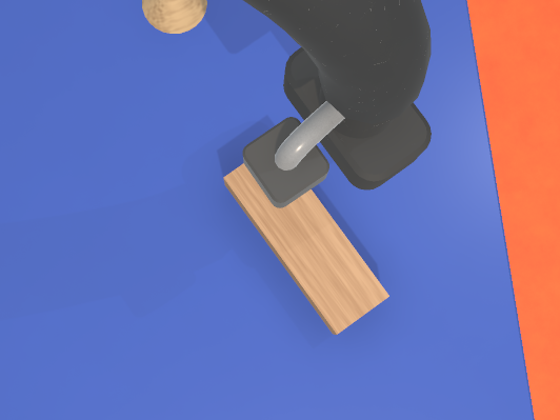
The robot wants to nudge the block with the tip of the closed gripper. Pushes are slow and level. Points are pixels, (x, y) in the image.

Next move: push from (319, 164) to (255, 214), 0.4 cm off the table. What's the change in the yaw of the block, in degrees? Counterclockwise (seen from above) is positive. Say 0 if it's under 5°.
30
